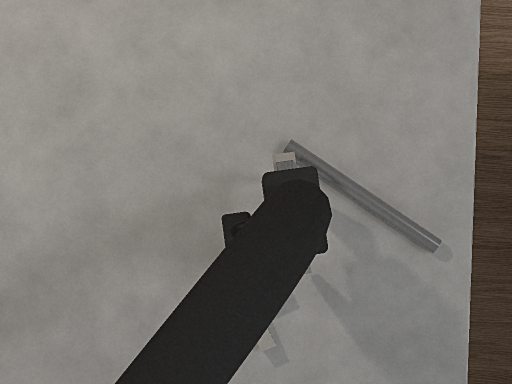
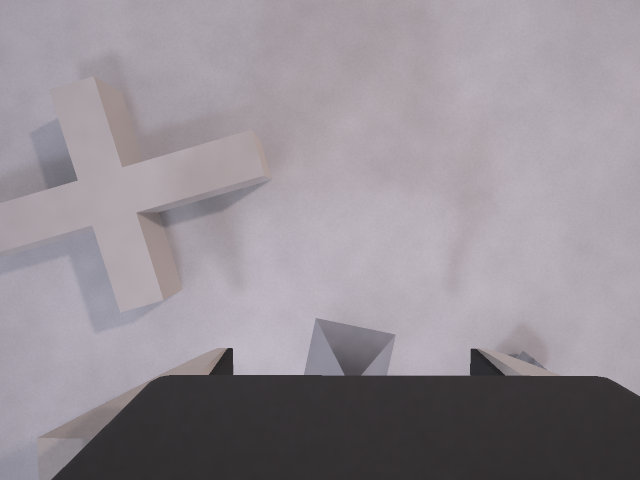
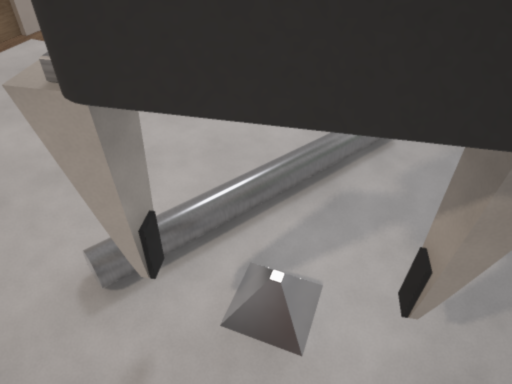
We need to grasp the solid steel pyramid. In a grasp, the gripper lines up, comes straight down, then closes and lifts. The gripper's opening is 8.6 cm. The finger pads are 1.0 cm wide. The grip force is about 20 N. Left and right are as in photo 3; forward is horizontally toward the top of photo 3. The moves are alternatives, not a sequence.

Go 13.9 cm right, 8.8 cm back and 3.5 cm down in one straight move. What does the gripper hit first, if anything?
The cross-shaped block

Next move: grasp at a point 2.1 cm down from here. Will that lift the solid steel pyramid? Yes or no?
No

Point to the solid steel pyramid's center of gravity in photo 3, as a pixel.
[274, 296]

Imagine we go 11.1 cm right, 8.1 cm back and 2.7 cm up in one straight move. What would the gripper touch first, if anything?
Nothing
